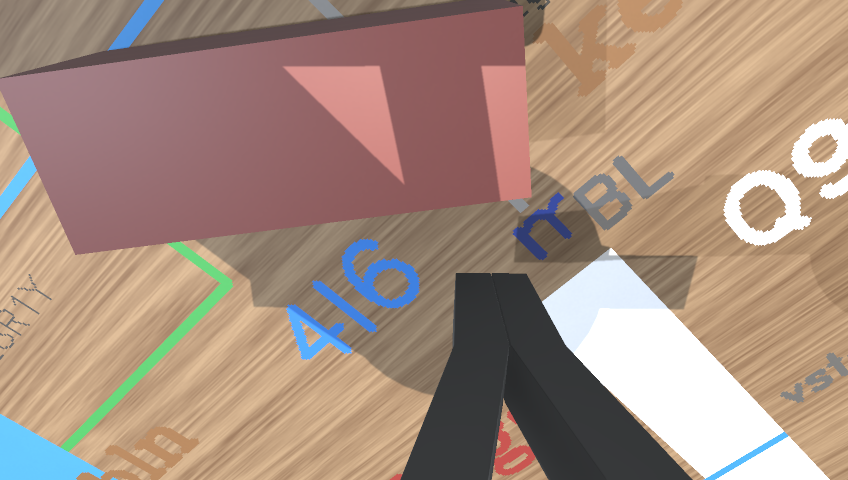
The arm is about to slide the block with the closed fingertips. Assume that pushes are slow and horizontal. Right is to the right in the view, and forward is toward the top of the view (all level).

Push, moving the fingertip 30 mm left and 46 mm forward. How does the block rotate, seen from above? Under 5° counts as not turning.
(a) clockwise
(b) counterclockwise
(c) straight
b

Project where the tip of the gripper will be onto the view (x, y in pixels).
(324, 70)

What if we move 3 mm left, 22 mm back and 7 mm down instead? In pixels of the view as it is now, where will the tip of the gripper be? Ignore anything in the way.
(468, 361)

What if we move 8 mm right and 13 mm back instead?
(522, 350)

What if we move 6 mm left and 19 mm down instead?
(452, 256)

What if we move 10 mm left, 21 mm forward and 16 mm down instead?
(437, 177)

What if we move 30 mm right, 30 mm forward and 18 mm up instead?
(705, 191)
